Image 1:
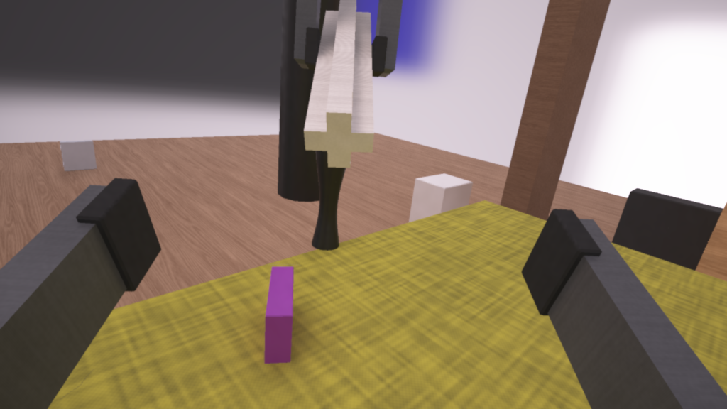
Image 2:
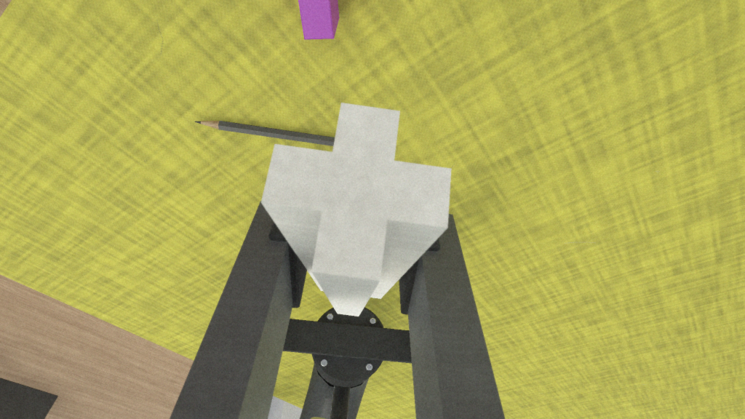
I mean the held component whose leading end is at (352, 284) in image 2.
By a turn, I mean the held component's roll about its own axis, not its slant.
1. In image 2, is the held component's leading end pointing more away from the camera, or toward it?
away

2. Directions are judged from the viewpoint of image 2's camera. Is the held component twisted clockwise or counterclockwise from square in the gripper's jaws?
clockwise

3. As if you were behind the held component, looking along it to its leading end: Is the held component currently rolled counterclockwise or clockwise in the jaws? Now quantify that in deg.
clockwise, 4 deg
